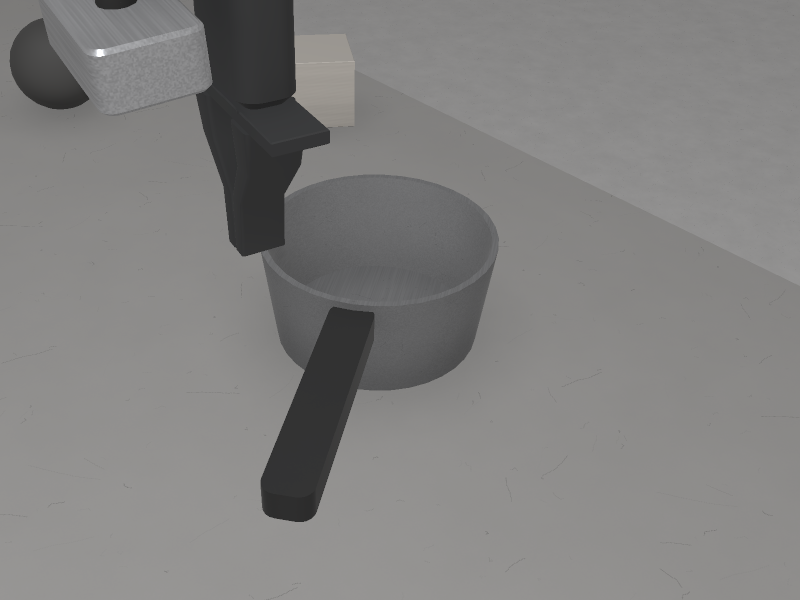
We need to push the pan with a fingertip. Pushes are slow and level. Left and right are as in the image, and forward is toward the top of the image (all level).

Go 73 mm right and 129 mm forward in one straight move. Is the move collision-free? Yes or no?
Yes
